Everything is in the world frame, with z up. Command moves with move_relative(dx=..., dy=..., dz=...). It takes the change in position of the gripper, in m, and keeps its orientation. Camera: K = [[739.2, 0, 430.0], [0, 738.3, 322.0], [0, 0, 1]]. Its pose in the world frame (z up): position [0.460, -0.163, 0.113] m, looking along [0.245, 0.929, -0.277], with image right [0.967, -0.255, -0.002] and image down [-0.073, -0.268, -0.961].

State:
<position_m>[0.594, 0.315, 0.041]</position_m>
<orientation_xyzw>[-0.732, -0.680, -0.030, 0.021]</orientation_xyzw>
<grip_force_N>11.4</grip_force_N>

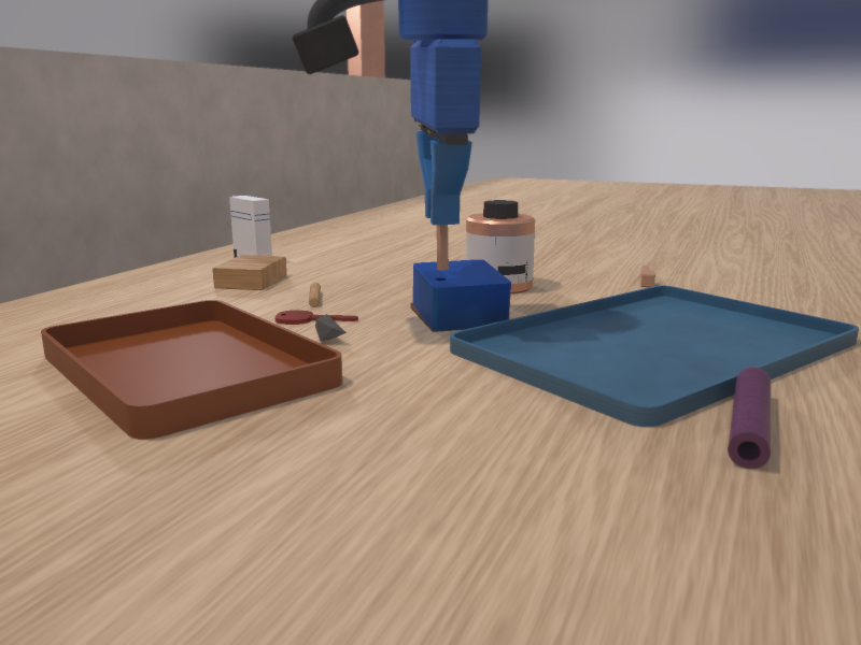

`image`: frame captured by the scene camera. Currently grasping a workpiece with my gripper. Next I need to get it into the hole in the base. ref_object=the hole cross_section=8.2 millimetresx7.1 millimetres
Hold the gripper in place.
move_relative(dx=0.000, dy=0.000, dz=0.000)

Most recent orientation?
[-0.732, -0.680, -0.030, 0.021]
